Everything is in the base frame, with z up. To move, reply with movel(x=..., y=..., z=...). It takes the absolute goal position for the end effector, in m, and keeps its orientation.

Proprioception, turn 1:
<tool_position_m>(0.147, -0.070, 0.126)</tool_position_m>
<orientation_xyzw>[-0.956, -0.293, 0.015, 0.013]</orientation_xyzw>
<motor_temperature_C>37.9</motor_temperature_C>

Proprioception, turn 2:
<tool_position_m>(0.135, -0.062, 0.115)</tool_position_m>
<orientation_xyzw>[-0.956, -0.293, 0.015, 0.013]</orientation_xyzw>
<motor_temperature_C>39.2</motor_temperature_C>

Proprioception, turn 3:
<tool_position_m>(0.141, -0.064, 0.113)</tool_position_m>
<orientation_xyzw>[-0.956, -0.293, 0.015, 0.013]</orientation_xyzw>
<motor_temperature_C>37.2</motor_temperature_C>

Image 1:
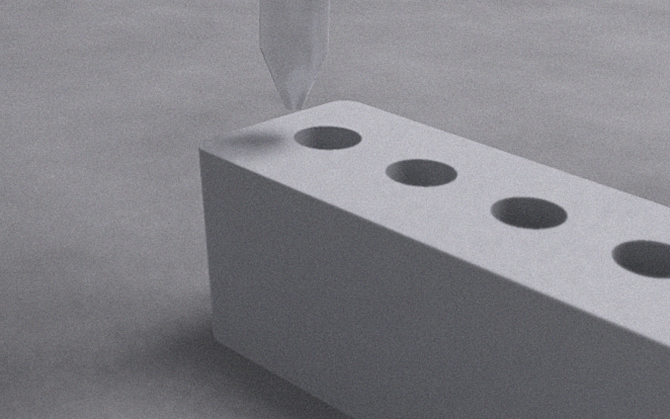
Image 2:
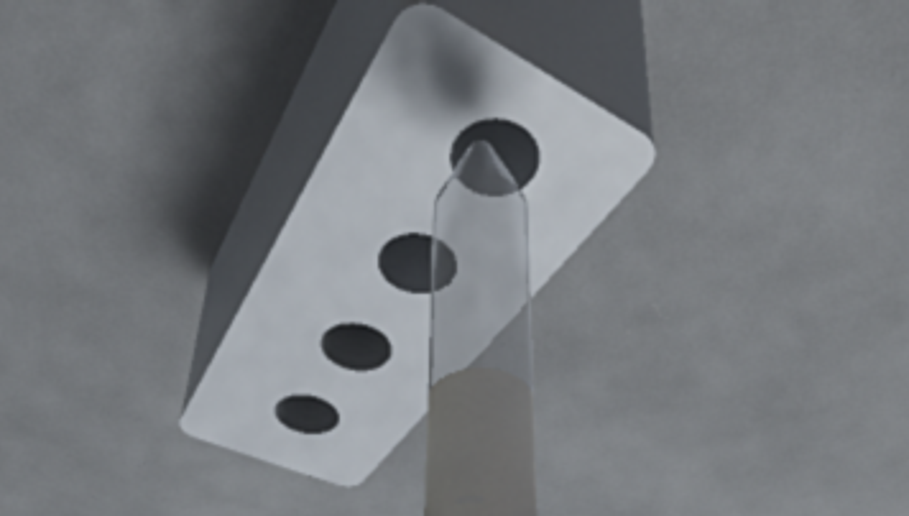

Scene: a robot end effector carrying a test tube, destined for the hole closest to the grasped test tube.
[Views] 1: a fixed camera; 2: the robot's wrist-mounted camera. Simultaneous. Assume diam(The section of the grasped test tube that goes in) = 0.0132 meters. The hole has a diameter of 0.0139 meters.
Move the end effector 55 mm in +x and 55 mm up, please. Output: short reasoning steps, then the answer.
Now at (0.141, -0.064, 0.113)
Move by (0.055, 0.000, 0.055)
x: 0.141 + 0.055 = 0.196
y: -0.064 + 0.000 = -0.064
z: 0.113 + 0.055 = 0.168
Final answer: movel(x=0.196, y=-0.064, z=0.168)
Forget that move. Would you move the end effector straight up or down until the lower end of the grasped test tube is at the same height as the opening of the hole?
movel(x=0.141, y=-0.064, z=0.107)
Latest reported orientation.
[-0.956, -0.293, 0.015, 0.013]
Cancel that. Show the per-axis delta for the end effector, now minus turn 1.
(-0.006, 0.006, -0.013)
